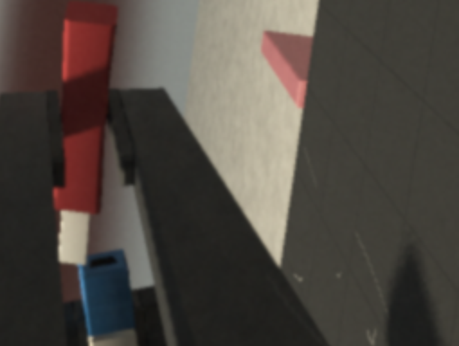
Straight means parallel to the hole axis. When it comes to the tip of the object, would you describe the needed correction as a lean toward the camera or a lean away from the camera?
Away
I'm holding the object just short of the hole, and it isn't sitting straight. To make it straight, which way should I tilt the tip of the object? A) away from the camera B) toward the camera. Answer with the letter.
A
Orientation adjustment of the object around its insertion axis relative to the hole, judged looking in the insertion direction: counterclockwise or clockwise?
counterclockwise
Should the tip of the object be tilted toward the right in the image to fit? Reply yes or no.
yes
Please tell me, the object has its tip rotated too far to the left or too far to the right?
Too far to the left.
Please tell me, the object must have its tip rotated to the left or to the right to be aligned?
To the right.
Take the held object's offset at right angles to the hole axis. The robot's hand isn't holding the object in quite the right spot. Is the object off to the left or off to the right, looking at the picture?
It's off to the left.
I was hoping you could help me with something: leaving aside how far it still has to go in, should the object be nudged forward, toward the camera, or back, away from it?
back
